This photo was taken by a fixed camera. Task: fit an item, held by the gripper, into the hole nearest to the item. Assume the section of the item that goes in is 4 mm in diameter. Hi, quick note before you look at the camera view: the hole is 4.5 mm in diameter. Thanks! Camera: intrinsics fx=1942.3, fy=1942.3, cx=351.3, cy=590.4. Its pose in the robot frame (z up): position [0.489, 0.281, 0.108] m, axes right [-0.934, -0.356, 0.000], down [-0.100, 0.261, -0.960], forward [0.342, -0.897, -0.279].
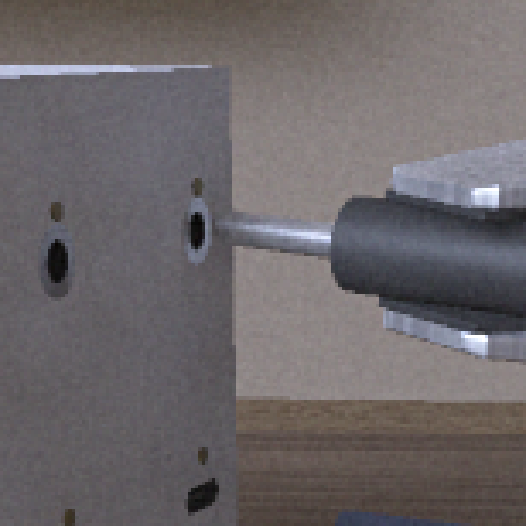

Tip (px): [219, 226]
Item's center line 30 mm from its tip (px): [448, 256]
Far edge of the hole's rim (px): [204, 231]
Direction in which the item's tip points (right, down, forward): [-0.87, -0.20, 0.45]
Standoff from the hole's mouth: 1.6 mm
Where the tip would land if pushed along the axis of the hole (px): [207, 225]
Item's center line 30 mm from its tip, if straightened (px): [464, 235]
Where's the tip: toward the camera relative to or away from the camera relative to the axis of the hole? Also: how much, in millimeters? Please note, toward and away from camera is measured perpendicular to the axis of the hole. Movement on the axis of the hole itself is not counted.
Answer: Away, 2.8 mm
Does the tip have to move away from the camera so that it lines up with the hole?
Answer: No
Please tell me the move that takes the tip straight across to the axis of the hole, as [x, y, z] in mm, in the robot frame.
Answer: [0.0, 2.9, -0.4]
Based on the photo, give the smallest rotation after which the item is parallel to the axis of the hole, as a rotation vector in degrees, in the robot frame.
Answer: [0, 4, 8]
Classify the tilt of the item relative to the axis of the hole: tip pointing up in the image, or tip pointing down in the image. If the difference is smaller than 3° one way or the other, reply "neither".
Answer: Up
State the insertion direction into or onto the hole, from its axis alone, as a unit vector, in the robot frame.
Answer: [1.00, 0.00, 0.00]
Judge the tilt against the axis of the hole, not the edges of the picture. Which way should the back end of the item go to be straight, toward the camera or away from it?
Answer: Away from the camera, by 8°.
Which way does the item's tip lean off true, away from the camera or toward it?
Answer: Away
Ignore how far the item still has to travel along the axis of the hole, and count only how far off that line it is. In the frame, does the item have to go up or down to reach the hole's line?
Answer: It has to go down in the frame.
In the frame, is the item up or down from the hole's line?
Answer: It's up from the line in the frame.
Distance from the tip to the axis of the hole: 2.9 mm
